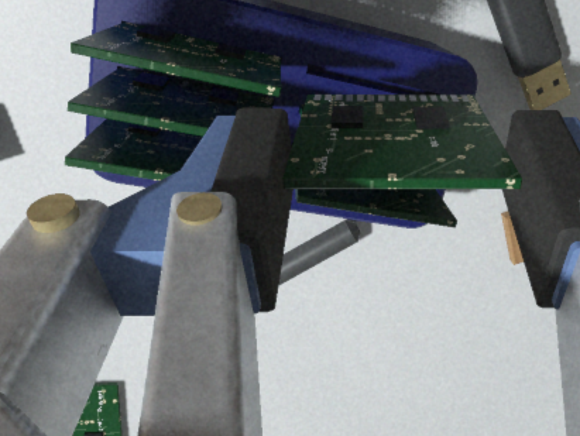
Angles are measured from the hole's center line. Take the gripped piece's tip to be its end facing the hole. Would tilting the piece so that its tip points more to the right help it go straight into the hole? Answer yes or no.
no
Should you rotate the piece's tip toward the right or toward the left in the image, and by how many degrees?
Toward the left, 8°
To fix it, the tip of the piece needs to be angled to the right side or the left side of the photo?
It needs to be angled to the left side.
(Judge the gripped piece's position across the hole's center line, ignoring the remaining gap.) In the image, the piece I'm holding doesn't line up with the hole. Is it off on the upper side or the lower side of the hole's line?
upper
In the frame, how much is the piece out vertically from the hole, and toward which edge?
2 mm, toward the top edge
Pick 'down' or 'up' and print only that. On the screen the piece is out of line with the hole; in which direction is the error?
up
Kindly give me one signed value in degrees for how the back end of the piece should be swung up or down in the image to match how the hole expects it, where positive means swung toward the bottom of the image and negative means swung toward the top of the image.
-5°
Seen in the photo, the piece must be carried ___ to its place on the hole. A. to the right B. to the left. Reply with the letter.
A
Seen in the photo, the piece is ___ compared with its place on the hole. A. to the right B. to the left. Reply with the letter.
B
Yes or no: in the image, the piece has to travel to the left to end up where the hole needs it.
No
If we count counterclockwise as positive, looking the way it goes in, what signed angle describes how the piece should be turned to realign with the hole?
-14°
